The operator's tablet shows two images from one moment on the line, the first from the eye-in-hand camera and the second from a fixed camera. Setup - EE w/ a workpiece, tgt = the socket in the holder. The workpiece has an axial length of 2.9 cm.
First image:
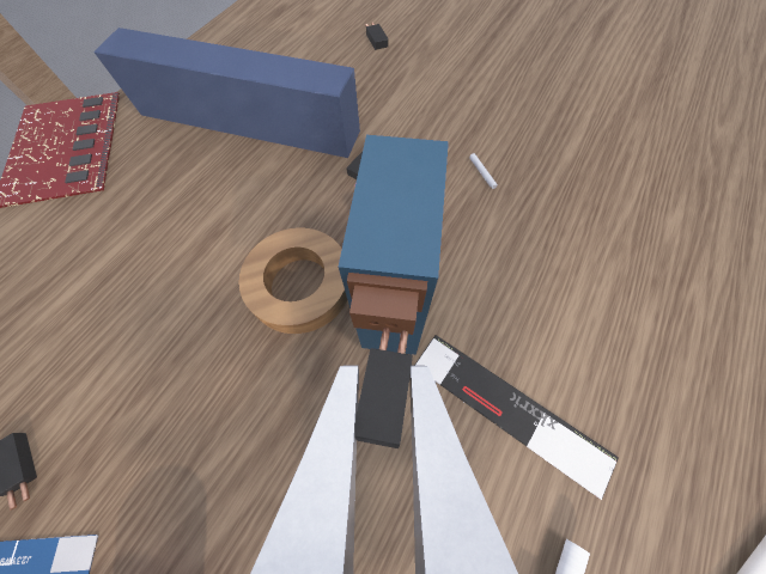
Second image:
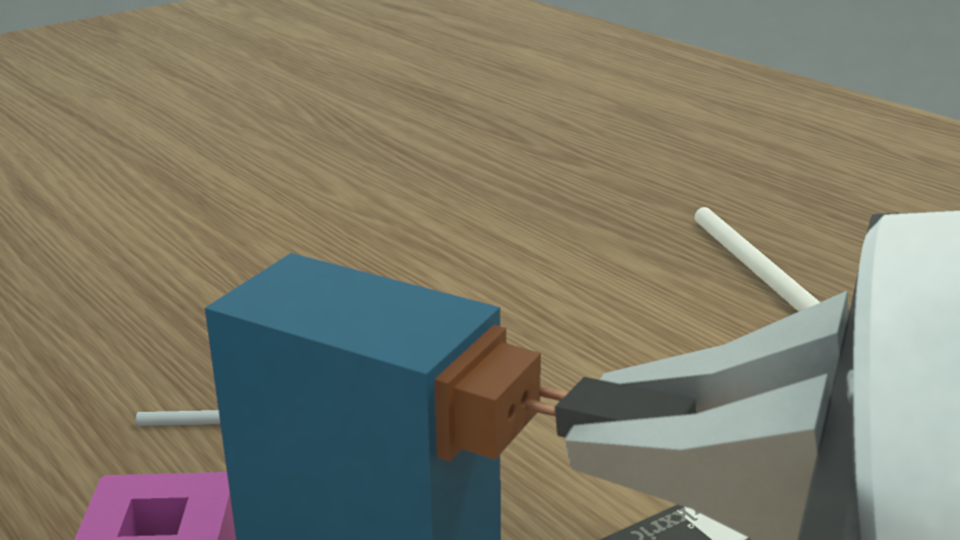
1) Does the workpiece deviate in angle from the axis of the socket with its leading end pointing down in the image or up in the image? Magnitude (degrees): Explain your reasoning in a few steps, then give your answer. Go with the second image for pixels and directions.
Leading end at (534, 398)
10 mm back along its center line: (583, 408)
If it were straight, that would be at (584, 412)
The difference has a component of 3.8 px up in the image
At about 5.66 px/mm, that's 3.8 / 5.66 = 0.7 mm
Its rear end leans asin(0.7 / 10) = 4° that way, so its leading end points down in the image
=> Down, 4°
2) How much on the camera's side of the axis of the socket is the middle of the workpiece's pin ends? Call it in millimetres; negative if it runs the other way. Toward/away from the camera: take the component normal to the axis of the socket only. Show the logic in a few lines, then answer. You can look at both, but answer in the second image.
The second image: leading end at (534, 398), socket at (518, 405)
The first image: leading end at (395, 330), socket at (382, 324)
Let g be the gap along the axis, d the offset away from the second image's camera, and s the offset downward in the second image
s ≈ -2.1 mm
In the second image it looks 2.4 mm out along the axis: 0.93 g + 0.38 d = 2.4
In the first image it looks 3.7 mm across the axis (right is positive): 0.84 d - 0.55 s = 3.7
Solving: g = 1.3 mm, d = 3.0 mm
=> -3.0
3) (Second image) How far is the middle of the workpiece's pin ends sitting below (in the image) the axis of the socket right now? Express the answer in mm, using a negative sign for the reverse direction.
-2.1
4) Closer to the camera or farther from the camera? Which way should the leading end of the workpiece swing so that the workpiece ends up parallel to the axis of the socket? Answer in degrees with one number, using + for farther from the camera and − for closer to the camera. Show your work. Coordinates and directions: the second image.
If it were straight, the workpiece would be seen about 68° from end-on
It's seen about 62° from end-on
Its rear end leans 68 - 62 = 6° closer to the camera, so its leading end points farther from the camera
=> -6
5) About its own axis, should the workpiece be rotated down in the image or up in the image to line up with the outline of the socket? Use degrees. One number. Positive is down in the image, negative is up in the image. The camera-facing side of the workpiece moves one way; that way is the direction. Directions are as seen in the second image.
0
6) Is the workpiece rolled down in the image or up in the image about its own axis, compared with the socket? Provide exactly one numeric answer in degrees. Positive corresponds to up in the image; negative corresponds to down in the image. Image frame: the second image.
0
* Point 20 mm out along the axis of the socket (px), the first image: (372, 398)
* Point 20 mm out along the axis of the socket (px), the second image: (622, 436)
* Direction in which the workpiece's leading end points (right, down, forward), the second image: [-0.84, -0.12, 0.53]
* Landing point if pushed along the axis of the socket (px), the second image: (528, 396)
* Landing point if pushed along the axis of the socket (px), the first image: (396, 326)
